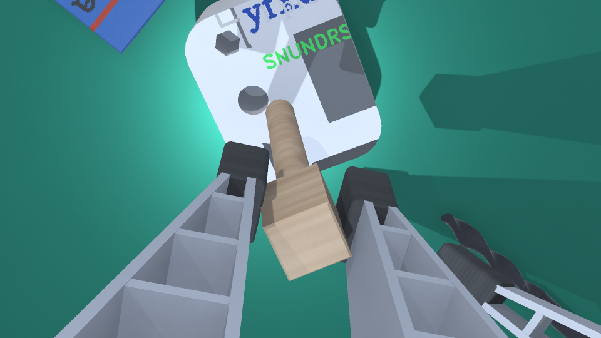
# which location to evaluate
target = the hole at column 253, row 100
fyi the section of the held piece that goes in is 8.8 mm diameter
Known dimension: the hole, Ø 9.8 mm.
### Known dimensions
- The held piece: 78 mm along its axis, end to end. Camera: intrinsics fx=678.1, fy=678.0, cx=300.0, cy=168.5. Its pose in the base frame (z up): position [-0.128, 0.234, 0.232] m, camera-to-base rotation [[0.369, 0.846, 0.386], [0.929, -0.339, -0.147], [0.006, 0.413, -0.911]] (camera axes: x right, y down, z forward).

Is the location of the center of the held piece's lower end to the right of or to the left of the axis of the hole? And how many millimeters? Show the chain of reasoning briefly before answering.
Tip at (279, 111), hole at (253, 100)
Gap along the axis ≈ 7.5 mm
Pushed straight in, it lands at (280, 103)
Its miss has a component of 27.2 px to the right
Scale that way ≈ 3.14 px/mm
Offset = 27.2 / 3.14 = 8.7 mm
Answer: right, 8.7 mm
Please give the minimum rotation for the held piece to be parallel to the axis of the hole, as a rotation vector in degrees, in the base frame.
[5, -3, 0]
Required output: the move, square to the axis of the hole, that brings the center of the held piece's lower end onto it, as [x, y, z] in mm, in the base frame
[-4.2, -7.5, 0.0]
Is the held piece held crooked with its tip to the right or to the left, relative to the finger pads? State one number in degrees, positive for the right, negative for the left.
-6
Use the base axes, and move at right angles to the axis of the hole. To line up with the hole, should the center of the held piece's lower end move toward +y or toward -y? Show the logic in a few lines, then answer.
Move to the right ≈ -8.7 mm, along [0.49, 0.87, 0.00]
Move away from the viewer ≈ 0.0 mm, along [0.87, -0.49, 0.00]
y: -8.7 × 0.87 + 0.0 × -0.49 = -7.6 mm
Answer: -y
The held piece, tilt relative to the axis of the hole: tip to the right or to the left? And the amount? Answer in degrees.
left, 6°
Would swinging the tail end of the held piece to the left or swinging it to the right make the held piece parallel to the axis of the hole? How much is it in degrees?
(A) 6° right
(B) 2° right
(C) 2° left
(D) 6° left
D
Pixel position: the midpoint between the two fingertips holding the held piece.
(301, 186)
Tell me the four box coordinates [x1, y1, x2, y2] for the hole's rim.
[237, 85, 268, 114]
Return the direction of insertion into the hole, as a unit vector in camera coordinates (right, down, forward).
[-0.01, -0.41, 0.91]
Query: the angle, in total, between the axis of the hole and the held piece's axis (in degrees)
6°
